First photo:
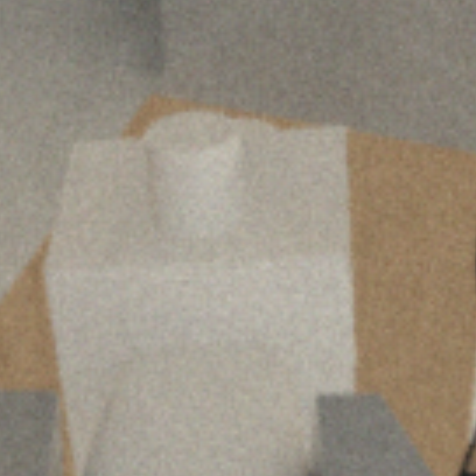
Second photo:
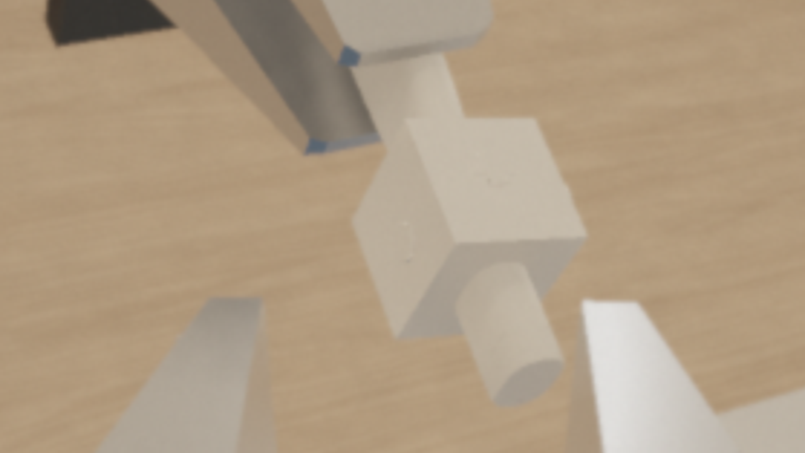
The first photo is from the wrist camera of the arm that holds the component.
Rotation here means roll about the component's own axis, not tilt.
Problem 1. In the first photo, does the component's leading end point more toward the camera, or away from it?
Away
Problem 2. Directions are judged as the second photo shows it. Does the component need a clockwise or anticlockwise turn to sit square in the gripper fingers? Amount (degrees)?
Anticlockwise, 6°
